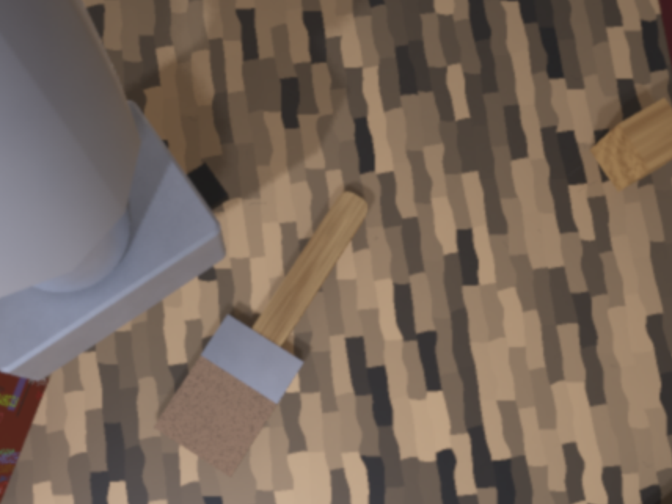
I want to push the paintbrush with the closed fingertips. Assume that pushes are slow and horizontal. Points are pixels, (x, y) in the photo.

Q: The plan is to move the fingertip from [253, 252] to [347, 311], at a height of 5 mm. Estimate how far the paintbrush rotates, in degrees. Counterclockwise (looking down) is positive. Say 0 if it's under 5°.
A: -31
